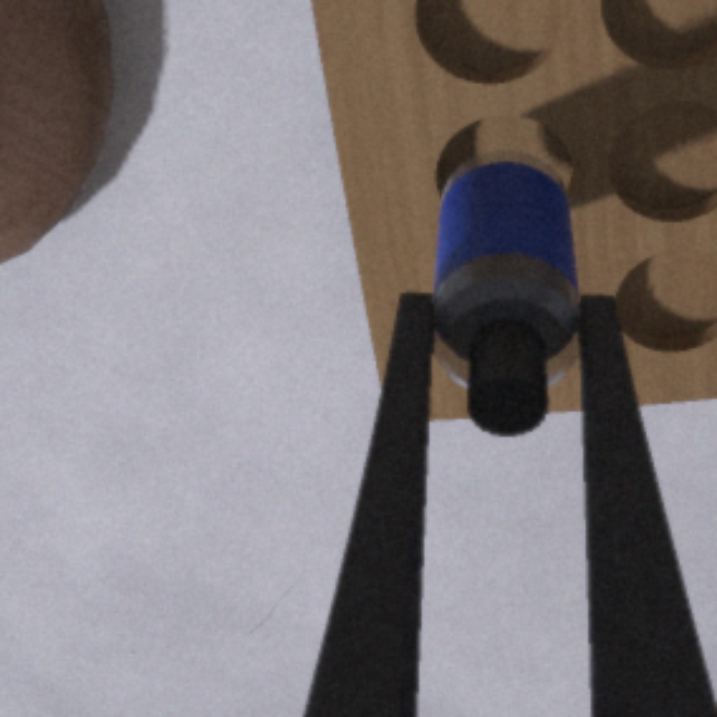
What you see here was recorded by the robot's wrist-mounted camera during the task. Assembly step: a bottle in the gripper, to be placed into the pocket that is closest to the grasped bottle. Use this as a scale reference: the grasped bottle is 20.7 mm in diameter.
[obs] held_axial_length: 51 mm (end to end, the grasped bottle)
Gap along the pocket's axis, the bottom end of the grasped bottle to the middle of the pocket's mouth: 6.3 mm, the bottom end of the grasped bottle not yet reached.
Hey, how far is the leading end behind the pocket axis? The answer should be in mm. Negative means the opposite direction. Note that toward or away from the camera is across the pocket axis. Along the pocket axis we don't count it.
0.6
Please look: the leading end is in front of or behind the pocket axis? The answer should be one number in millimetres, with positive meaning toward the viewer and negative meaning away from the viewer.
-0.6
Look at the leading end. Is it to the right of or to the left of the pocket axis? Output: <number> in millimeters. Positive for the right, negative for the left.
-0.1
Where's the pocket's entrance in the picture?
[505, 177]
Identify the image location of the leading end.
[505, 199]
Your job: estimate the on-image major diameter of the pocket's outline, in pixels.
139
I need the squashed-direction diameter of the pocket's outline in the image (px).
119
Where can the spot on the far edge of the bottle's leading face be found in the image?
[505, 242]
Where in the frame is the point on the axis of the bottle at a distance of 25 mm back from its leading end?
[506, 289]
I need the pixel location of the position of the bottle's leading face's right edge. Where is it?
[555, 198]
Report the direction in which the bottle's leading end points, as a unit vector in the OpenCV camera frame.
[0.01, -0.47, 0.88]
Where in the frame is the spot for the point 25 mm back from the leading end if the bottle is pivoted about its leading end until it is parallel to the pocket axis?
[506, 289]
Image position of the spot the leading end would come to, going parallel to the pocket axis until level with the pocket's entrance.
[504, 180]
